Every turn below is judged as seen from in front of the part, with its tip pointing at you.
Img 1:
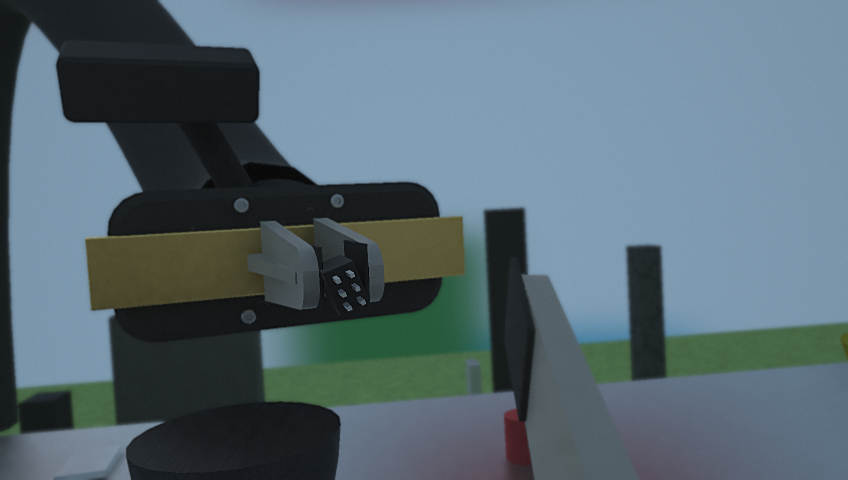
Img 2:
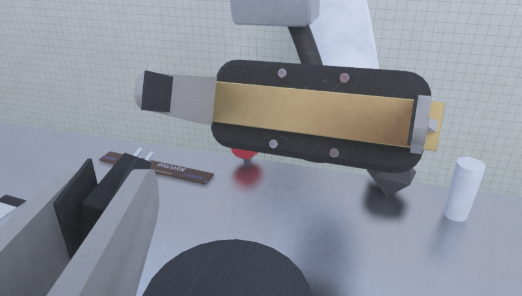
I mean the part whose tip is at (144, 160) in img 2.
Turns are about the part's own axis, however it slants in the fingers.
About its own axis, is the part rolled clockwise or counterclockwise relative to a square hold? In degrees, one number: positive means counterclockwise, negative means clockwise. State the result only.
19
